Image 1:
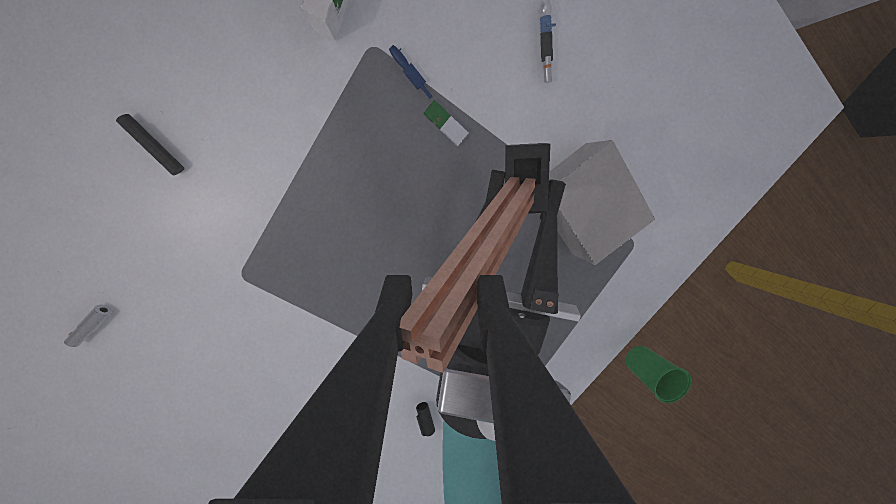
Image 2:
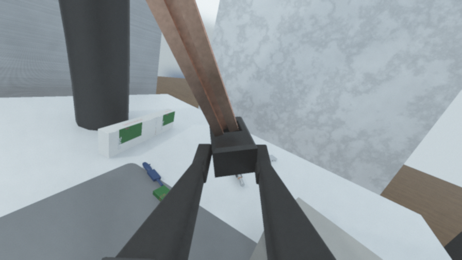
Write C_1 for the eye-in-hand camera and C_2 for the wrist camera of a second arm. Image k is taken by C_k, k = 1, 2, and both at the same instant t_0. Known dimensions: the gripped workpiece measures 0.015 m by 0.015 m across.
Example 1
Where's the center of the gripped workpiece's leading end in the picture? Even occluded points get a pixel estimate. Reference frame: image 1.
(522, 189)
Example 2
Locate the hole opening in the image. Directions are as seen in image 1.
(527, 172)
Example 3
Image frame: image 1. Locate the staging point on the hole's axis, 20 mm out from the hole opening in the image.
(530, 176)
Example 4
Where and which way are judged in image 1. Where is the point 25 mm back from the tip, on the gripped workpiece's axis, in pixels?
(511, 206)
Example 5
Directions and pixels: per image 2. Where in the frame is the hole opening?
(228, 126)
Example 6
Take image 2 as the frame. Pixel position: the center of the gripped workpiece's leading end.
(225, 125)
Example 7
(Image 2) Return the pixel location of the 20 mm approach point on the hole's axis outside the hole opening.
(228, 98)
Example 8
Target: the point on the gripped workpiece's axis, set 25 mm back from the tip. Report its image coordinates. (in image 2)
(211, 92)
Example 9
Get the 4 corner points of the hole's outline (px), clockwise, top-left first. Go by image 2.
(216, 122), (237, 120), (241, 130), (218, 132)
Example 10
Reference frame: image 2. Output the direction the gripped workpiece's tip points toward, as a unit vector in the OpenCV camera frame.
[0.27, 0.68, 0.68]
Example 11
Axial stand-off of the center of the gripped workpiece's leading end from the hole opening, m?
0.006 m
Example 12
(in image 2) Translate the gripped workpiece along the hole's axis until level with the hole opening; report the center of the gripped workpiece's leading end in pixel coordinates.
(225, 133)
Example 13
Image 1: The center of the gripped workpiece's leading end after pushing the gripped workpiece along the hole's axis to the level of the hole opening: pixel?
(521, 188)
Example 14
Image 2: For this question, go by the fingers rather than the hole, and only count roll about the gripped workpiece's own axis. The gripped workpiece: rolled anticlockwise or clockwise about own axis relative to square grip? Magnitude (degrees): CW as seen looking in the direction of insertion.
anticlockwise, 4°
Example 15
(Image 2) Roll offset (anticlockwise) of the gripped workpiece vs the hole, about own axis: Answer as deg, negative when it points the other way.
-3
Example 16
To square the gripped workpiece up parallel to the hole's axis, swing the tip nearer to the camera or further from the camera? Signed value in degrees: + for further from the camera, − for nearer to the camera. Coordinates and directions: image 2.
-15
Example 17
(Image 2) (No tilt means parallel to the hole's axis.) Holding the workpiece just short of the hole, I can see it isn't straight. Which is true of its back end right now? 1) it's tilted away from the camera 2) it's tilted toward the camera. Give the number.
2
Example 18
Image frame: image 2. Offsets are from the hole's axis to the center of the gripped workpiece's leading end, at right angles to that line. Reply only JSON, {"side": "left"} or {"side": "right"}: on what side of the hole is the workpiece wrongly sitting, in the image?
{"side": "left"}
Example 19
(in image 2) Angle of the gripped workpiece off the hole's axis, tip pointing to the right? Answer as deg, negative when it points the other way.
15
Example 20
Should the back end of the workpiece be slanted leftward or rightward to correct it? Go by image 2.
It should be slanted rightward.
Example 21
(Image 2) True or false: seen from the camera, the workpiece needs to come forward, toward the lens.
False
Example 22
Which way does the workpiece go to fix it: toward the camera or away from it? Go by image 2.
Away from the camera, 10 mm.
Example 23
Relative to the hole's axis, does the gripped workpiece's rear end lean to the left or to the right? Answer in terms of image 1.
left
